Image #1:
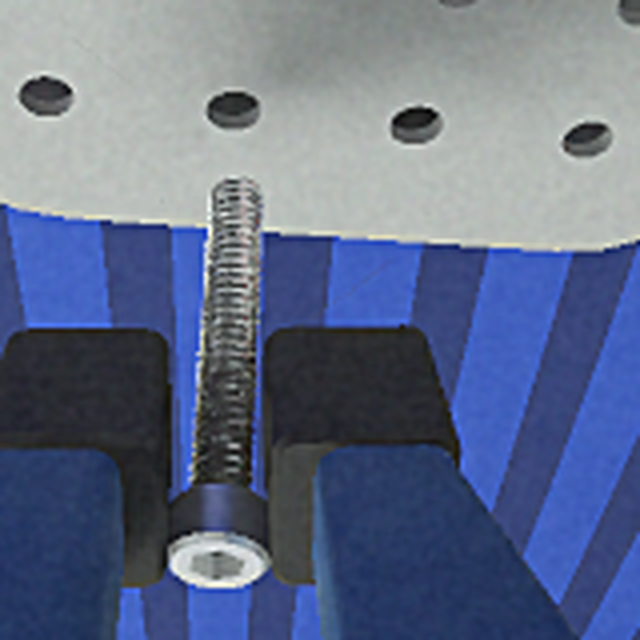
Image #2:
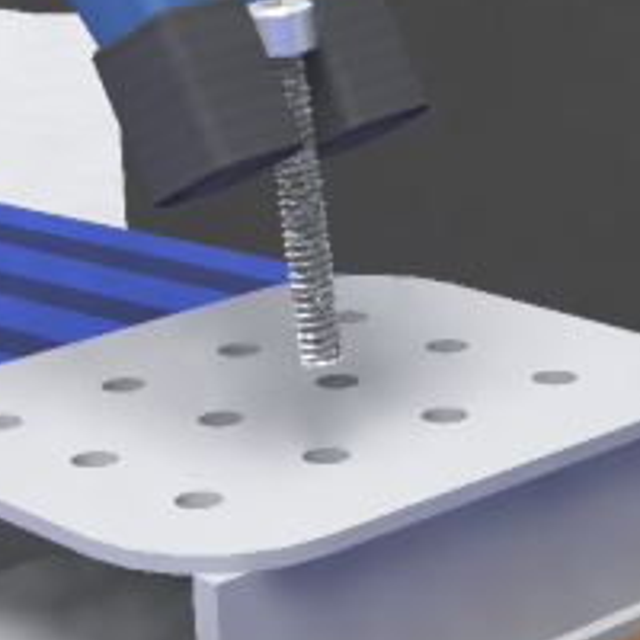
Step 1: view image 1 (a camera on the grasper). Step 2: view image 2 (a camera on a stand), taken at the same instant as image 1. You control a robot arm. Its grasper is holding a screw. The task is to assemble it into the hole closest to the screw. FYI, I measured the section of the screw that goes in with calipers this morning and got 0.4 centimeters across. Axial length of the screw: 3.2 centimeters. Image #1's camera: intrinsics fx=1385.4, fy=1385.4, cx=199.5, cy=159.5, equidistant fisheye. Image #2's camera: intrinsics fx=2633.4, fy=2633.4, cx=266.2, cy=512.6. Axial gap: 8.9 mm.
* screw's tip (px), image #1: [237, 194]
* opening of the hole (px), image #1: [233, 111]
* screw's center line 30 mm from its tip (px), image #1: [218, 541]
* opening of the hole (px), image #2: [326, 456]
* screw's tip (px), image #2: [322, 361]
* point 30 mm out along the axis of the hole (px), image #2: [314, 125]
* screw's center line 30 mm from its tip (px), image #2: [277, 23]
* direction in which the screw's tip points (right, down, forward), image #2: [0.13, 0.93, 0.35]
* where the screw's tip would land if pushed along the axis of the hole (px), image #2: [326, 455]
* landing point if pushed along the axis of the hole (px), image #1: [234, 110]
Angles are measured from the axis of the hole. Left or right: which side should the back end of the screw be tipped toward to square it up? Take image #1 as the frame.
Right
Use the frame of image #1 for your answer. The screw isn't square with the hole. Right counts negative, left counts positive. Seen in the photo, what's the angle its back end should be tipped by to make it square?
-3°
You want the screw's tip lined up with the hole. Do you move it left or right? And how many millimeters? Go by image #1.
0 mm
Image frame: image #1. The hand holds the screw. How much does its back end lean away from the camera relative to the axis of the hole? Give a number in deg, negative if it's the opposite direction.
-4
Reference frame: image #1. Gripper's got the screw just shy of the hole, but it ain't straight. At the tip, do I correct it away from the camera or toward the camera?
Toward
